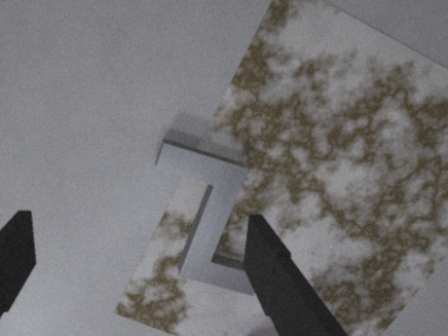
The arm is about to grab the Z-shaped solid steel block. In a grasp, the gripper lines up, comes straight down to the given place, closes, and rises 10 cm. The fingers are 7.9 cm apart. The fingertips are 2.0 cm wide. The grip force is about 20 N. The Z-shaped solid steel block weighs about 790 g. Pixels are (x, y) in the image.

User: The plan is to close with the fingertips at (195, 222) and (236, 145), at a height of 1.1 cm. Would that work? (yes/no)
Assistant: no
